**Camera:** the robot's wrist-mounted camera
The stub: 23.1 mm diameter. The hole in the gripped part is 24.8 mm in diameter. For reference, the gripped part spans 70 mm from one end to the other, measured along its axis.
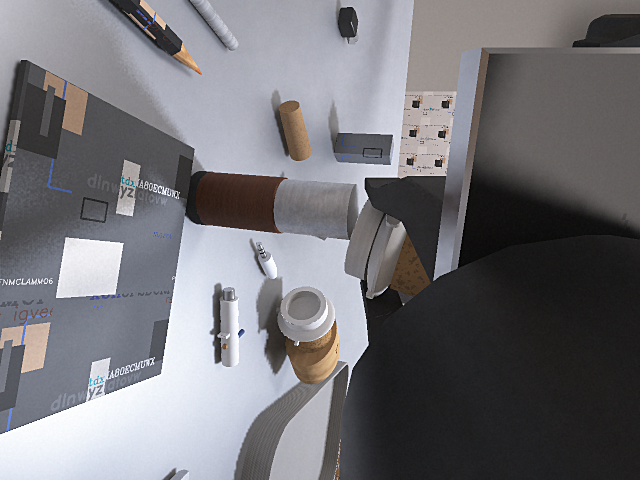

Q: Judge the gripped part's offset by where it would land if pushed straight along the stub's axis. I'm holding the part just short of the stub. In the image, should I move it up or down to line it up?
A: up
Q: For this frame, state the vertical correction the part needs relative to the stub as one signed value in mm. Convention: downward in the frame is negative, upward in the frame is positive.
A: +8.8 mm
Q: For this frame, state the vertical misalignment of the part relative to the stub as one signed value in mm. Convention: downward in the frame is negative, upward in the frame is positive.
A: -8.8 mm
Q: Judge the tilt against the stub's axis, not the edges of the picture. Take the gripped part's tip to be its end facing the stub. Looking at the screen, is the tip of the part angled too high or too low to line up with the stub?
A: Too high
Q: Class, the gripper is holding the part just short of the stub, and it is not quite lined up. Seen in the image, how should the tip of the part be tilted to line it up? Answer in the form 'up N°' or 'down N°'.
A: down 12°
